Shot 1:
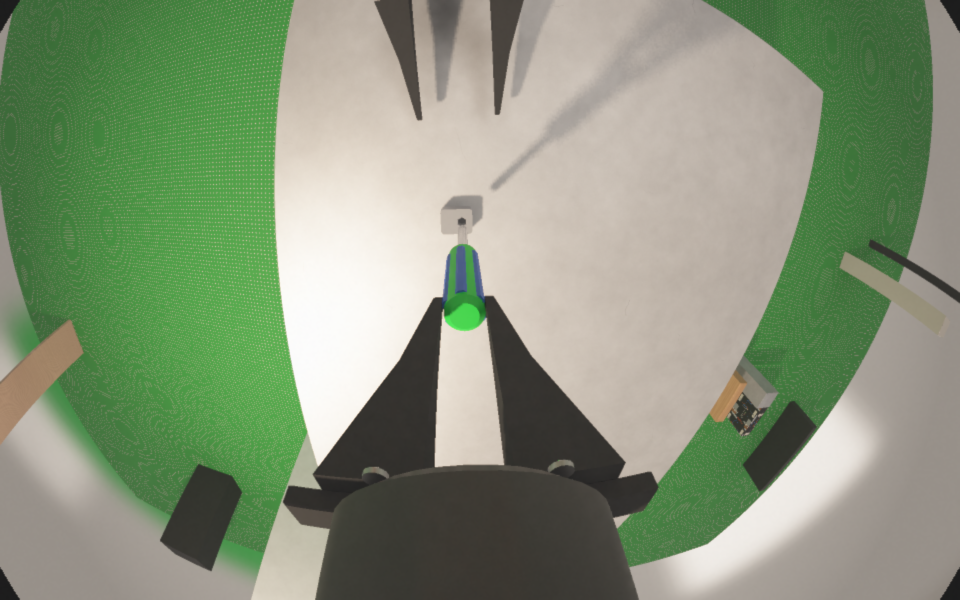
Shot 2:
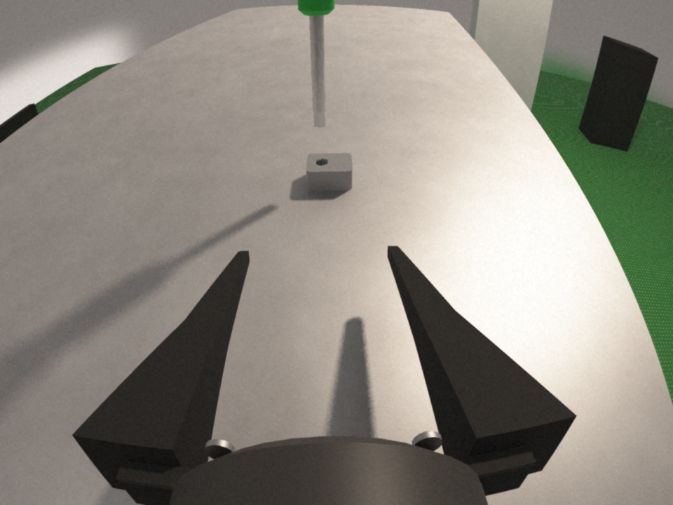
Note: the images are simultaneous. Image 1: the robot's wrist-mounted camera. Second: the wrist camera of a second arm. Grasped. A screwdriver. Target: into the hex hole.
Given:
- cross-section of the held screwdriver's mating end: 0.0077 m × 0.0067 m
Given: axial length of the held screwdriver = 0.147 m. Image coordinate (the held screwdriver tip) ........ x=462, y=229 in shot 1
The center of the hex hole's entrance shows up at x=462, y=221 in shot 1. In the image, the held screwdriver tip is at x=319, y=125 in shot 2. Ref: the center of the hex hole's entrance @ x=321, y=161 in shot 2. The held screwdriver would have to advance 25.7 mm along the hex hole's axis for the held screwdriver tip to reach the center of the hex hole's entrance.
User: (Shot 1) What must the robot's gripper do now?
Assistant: It's lined up and straight, so push it straight in.
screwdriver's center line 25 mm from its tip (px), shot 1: x=462, y=237
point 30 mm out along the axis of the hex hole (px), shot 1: x=462, y=230
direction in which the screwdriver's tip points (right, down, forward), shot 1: [-0.05, -0.46, 0.89]
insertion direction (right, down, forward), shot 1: [-0.05, -0.45, 0.89]
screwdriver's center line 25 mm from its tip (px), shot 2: x=318, y=86
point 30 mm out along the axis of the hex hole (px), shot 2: x=320, y=119
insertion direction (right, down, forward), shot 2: [0.01, 0.72, 0.69]
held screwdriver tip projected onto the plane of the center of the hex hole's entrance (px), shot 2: x=321, y=162
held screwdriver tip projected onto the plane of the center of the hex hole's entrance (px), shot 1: x=462, y=221
